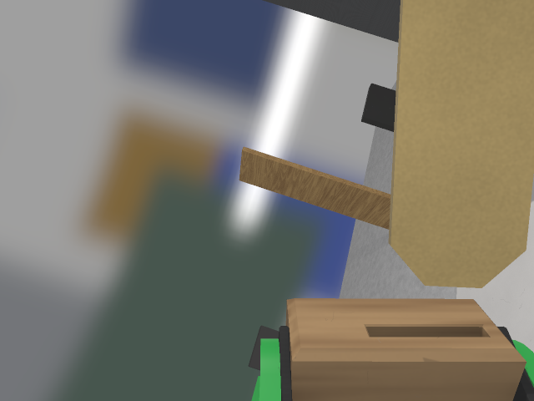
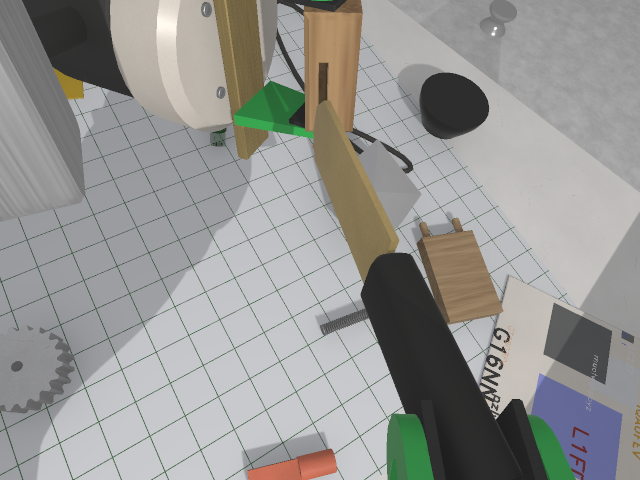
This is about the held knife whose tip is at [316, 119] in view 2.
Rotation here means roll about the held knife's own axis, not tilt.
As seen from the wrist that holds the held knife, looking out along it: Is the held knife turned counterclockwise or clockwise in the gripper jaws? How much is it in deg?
clockwise, 7°
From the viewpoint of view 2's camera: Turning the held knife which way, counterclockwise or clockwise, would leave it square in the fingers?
counterclockwise
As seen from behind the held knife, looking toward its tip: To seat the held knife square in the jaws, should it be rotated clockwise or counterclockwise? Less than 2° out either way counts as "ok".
counterclockwise
